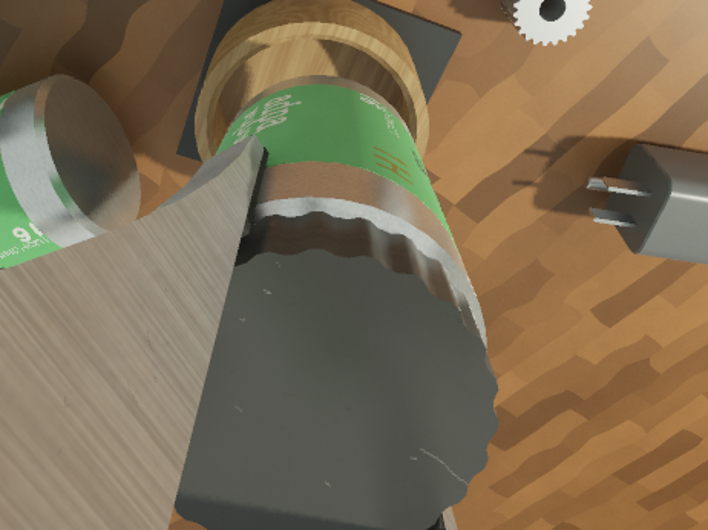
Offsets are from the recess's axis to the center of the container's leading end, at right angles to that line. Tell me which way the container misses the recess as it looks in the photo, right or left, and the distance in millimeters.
Right, 2 millimeters
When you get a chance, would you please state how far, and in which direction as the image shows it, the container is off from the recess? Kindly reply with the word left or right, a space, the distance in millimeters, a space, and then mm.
right 2 mm
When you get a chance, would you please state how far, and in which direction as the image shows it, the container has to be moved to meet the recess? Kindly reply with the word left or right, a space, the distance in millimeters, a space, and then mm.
left 2 mm
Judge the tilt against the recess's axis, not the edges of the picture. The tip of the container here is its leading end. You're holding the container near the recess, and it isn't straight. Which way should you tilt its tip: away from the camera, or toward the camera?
toward
